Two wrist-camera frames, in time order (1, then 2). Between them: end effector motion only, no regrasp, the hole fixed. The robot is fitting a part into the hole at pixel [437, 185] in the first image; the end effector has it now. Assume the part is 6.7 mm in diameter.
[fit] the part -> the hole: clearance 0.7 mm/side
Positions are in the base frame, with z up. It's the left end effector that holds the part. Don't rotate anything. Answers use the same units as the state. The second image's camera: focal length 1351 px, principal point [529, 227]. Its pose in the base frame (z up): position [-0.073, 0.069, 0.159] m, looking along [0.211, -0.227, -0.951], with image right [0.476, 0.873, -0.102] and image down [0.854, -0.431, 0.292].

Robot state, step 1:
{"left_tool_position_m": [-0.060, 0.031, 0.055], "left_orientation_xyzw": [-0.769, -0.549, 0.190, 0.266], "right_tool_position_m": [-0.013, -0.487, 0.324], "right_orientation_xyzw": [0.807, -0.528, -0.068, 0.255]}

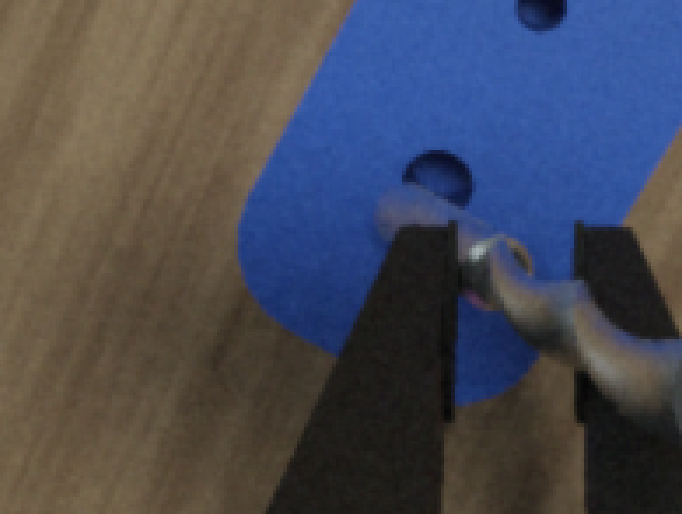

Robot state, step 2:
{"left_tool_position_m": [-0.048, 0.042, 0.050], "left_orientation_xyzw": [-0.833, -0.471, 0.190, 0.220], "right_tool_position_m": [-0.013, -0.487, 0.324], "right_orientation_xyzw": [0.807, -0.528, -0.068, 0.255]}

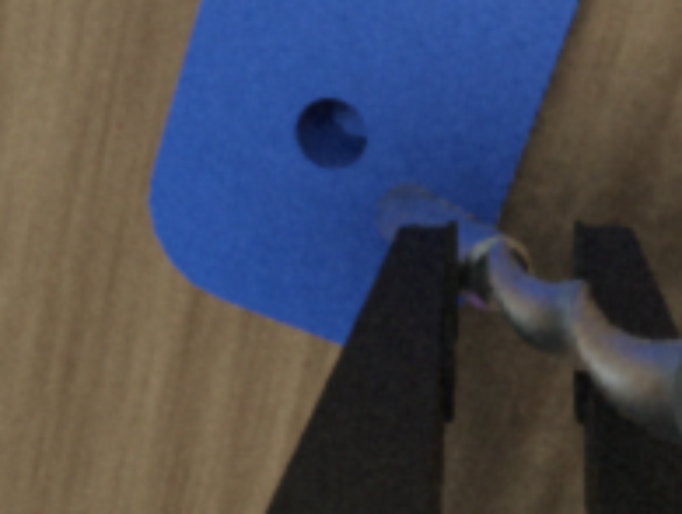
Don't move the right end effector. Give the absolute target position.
[-0.013, -0.487, 0.324]
